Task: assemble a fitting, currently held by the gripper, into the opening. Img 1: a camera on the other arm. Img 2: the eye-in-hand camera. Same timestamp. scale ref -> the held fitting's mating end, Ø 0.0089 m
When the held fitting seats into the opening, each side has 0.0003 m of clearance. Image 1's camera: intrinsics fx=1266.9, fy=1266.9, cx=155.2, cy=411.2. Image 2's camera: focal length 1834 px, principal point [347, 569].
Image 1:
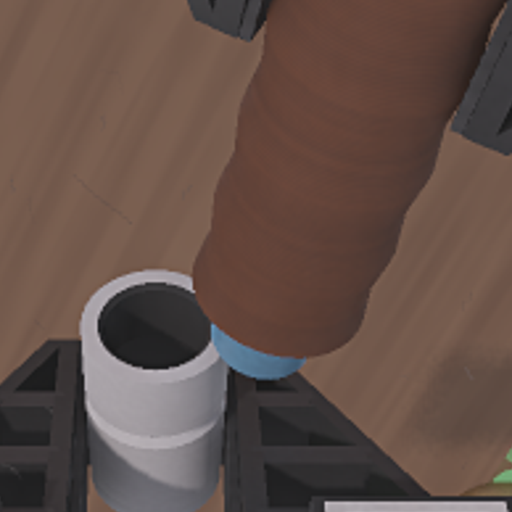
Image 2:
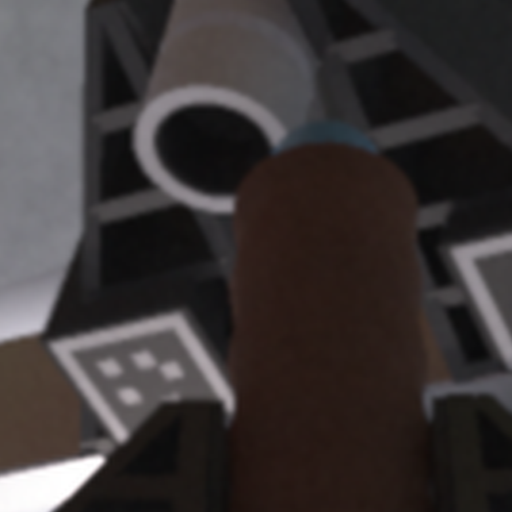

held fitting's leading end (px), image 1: [259, 341]
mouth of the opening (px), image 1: [155, 325]
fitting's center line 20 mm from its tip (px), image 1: [322, 172]
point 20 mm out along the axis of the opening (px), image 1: [155, 154]
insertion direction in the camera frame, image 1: [0.00, 0.61, 0.79]
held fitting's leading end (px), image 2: [324, 162]
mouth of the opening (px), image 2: [214, 151]
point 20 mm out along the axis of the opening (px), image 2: [167, 326]
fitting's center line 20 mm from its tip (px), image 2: [327, 330]
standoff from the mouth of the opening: 1.2 mm
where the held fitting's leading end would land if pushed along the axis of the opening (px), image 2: [326, 152]
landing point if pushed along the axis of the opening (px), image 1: [258, 350]

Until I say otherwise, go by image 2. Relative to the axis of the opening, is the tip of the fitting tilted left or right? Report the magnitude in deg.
8 deg left

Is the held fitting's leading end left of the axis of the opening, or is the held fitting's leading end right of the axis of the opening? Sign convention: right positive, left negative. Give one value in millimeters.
9.1

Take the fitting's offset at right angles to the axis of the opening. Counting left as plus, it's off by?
-9.1 mm

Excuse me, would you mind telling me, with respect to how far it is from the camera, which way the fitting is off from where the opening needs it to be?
Too near the camera

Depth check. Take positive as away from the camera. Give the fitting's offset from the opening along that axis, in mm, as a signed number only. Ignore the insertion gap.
-3.2

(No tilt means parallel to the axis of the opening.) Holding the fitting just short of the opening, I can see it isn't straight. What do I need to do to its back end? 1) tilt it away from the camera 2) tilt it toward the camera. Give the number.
1

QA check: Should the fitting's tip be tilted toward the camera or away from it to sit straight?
The tip should be tilted 6° toward the camera.

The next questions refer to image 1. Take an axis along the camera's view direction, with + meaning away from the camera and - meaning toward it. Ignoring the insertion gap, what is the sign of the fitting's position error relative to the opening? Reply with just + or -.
-

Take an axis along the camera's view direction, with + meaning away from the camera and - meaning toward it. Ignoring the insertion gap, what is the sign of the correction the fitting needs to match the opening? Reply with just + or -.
+
